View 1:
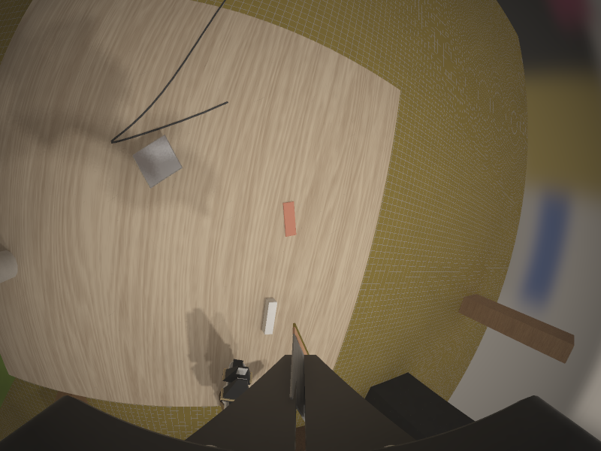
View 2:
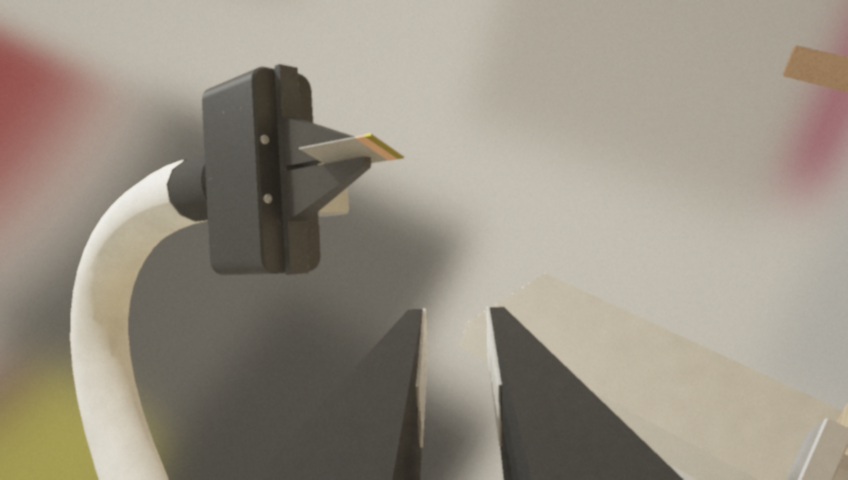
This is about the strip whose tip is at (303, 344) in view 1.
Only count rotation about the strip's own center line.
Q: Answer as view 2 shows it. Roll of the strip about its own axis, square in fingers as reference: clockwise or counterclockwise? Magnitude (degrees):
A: clockwise, 20°

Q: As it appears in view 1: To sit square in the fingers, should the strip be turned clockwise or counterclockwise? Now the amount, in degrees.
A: clockwise, 20°

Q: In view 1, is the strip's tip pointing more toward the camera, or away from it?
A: away

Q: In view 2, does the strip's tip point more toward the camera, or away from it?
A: toward
